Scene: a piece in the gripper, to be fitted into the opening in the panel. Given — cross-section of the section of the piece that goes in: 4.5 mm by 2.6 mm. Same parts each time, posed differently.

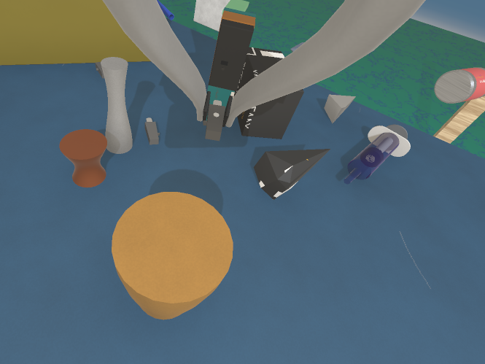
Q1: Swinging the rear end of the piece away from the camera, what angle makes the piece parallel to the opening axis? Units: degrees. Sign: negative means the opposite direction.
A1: -0.2

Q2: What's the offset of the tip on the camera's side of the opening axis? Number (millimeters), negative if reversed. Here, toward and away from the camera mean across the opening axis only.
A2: 1.0

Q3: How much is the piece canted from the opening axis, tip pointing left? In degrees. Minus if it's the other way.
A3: 2.5
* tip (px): [217, 101]
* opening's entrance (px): [224, 63]
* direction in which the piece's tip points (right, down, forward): [0.12, -0.70, 0.71]
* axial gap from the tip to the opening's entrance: 49.6 mm

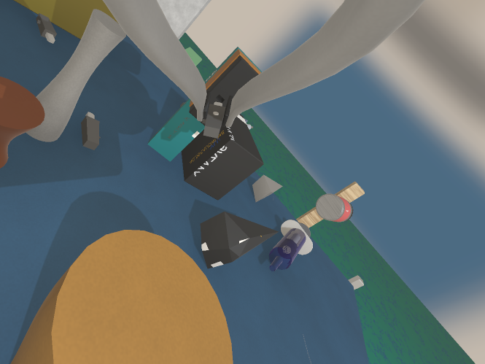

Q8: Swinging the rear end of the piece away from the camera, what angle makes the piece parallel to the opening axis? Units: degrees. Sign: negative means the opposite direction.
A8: -6.6

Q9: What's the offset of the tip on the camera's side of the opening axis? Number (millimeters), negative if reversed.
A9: 1.2

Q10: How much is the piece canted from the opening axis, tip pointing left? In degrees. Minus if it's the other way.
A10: -7.0
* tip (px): [218, 103]
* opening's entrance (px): [220, 98]
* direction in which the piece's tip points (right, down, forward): [0.17, -0.61, 0.77]
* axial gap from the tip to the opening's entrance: 11.1 mm

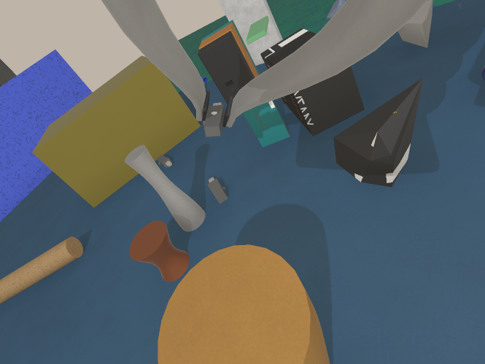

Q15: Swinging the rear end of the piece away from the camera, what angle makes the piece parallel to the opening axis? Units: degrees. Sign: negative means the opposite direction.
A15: 1.5

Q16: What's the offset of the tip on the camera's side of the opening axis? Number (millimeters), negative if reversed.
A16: -3.8

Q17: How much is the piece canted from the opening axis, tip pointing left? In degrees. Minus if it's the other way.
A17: -0.8
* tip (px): [218, 104]
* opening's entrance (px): [229, 83]
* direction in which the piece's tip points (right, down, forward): [0.14, -0.60, 0.79]
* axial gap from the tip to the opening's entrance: 20.4 mm

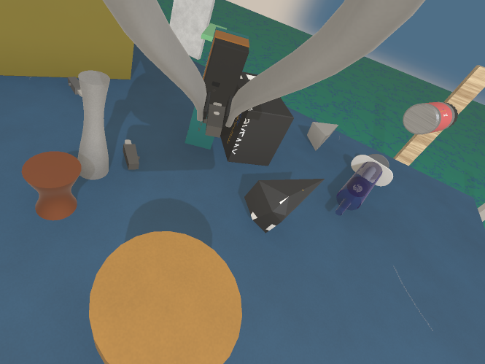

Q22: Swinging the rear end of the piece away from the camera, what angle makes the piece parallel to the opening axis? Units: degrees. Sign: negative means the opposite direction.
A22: 2.0

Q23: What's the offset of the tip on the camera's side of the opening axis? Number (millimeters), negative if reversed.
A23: 0.4

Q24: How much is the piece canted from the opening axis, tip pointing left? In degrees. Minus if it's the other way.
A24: -1.3
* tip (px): [217, 104]
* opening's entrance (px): [215, 84]
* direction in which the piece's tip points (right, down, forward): [0.11, -0.60, 0.79]
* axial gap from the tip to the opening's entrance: 26.5 mm

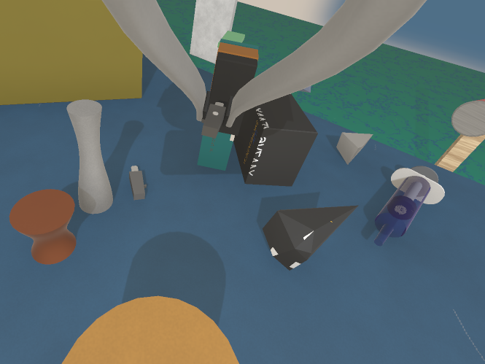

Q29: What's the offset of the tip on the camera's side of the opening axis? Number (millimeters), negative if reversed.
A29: 0.0

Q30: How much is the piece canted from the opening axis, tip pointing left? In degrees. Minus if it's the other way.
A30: -4.5
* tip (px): [219, 103]
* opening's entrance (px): [222, 103]
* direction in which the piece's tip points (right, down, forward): [0.23, -0.61, 0.76]
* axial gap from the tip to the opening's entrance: 1.1 mm

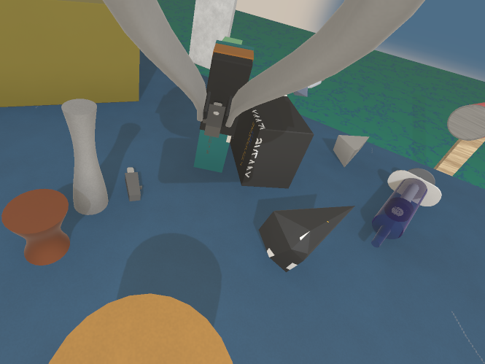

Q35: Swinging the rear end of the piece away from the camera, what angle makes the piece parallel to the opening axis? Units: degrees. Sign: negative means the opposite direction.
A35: 0.0

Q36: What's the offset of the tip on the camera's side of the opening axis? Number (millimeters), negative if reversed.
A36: 0.0

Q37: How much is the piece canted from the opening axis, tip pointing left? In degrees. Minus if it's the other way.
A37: 0.0
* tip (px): [217, 104]
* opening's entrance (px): [218, 103]
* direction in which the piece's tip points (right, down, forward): [0.14, -0.60, 0.79]
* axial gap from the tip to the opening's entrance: 0.7 mm

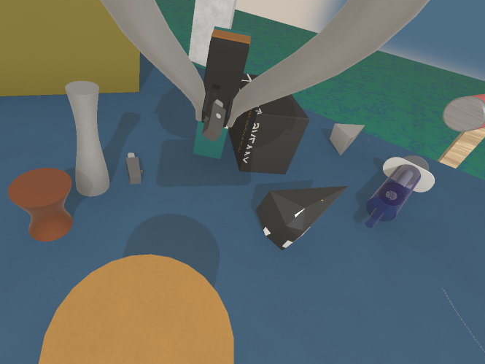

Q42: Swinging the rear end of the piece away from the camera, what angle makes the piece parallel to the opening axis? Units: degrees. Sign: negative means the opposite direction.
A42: -7.3

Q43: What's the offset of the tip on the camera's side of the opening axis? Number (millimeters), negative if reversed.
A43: -3.2

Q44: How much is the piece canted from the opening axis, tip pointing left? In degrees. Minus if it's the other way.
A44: -0.7
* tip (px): [218, 101]
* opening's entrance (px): [216, 87]
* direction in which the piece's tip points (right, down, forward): [0.18, -0.69, 0.70]
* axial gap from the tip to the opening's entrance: 11.2 mm
